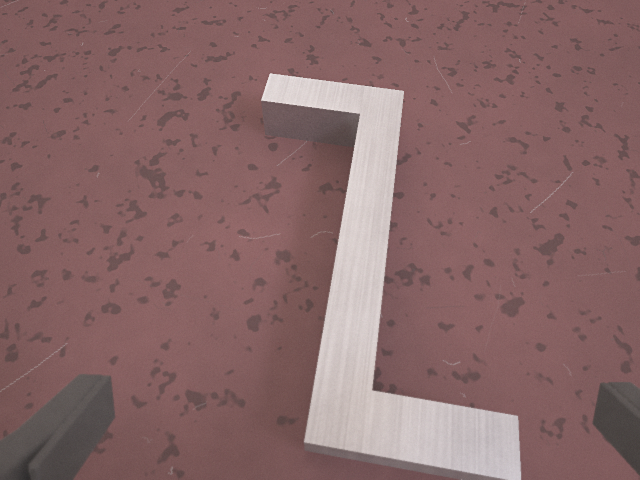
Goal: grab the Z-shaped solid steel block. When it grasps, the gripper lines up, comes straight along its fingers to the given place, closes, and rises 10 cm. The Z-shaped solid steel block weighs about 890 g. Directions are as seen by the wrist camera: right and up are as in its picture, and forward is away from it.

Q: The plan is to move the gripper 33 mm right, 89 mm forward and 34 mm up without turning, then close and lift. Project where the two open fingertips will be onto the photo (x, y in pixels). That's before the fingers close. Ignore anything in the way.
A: (288, 241) and (546, 246)

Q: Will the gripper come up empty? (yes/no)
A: no

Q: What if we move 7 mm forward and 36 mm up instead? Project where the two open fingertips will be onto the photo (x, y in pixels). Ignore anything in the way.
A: (127, 235) and (577, 243)
